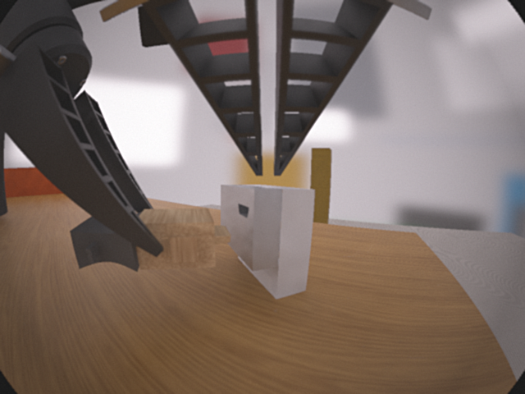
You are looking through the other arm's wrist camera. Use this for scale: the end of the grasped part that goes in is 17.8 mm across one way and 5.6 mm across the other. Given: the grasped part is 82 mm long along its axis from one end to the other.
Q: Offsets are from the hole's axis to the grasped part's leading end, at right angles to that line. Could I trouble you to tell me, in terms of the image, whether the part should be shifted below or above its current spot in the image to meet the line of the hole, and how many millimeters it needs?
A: Above, 12.9 mm
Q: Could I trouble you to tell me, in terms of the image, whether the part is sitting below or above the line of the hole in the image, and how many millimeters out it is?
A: Below, 12.9 mm
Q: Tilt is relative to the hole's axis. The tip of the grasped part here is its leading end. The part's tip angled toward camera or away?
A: toward
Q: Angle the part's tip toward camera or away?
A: away
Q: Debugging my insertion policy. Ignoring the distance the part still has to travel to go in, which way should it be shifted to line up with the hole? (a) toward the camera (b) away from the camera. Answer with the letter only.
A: a
